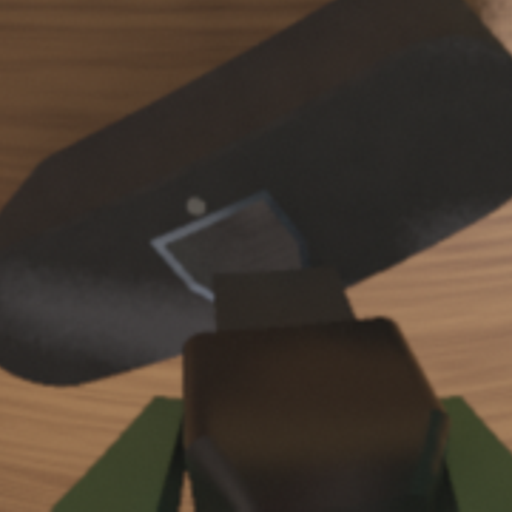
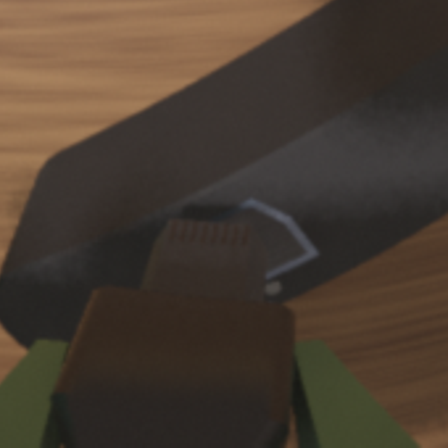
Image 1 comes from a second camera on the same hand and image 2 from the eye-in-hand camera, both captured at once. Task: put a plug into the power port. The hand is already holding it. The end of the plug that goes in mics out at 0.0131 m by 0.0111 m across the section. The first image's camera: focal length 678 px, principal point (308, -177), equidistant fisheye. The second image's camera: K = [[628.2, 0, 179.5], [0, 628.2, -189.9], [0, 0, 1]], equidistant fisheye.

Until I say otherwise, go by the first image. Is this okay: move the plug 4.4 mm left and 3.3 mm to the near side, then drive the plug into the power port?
Not yet. Swing the plug's rear end 9 degrees left and 6 degrees to the far side, pivoting on its tip. Turn it 32 degrees counterclockwise, as seen from its rear end. Then make that move, and push it straight in.
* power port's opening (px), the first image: (240, 258)
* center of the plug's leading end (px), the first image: (274, 309)
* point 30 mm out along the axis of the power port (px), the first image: (208, 461)
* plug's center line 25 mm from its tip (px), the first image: (315, 468)
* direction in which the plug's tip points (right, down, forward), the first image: [-0.17, 0.09, 0.98]
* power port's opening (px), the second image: (240, 250)
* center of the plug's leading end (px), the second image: (211, 253)
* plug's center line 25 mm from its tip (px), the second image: (173, 427)
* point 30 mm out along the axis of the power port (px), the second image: (266, 437)
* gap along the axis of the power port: 4.8 mm
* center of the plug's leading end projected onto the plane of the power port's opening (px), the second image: (209, 229)
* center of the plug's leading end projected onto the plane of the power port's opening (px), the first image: (276, 283)
